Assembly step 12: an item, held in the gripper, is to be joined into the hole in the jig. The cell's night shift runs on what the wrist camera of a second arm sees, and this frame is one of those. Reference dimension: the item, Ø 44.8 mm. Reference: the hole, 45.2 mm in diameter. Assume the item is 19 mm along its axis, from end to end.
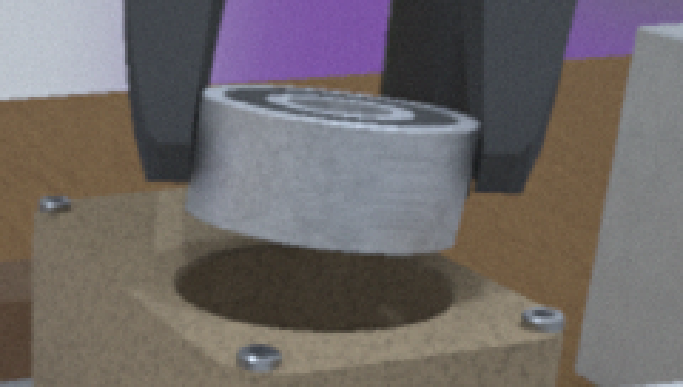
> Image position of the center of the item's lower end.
(318, 222)
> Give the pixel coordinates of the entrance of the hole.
(312, 284)
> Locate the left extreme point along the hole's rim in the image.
(178, 277)
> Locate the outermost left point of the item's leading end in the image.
(185, 204)
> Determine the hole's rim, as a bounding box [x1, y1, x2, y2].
[177, 244, 452, 330]
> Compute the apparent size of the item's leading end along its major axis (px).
271
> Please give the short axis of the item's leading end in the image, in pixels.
48
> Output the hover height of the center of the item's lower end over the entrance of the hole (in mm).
9
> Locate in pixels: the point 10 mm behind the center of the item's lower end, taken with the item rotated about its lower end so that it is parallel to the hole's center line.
(323, 162)
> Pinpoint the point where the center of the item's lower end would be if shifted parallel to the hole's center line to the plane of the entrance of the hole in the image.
(312, 275)
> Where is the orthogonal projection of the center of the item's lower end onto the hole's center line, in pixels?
(318, 230)
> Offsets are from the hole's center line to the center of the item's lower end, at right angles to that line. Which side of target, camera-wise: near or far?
Far.
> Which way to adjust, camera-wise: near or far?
Near.
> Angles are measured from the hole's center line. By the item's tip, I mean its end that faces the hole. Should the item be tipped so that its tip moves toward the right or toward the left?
Its tip should move toward the right.
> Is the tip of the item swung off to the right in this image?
No.
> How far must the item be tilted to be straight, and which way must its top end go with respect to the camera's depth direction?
5.9 degrees, top end toward the camera
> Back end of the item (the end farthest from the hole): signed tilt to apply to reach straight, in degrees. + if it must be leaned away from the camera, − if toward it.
-5.9°
